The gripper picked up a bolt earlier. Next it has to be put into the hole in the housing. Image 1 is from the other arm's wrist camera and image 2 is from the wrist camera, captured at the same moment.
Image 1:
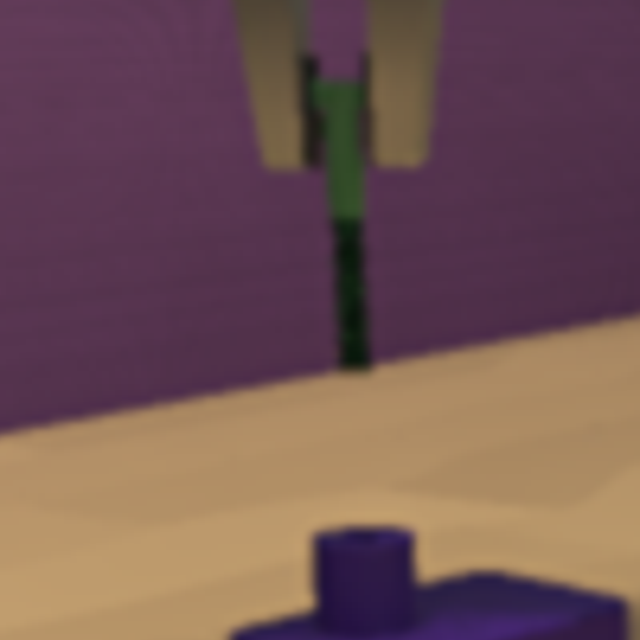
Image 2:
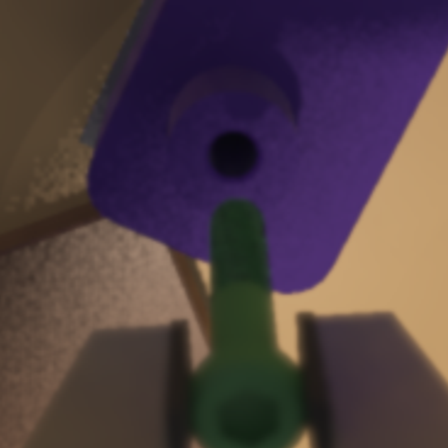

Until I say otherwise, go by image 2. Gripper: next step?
It's lined up and straight, so guide it straight in.
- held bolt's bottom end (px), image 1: (354, 373)
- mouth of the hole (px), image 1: (362, 535)
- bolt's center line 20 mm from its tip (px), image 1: (347, 221)
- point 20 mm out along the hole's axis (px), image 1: (355, 386)
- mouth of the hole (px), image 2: (233, 156)
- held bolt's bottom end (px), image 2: (237, 222)
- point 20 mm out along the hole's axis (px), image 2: (237, 216)
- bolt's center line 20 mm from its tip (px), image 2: (242, 308)
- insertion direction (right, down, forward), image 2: [-0.04, -0.40, 0.91]
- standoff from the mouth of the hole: 21.7 mm
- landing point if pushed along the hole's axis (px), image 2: (232, 156)
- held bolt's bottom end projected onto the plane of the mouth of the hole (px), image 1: (362, 535)
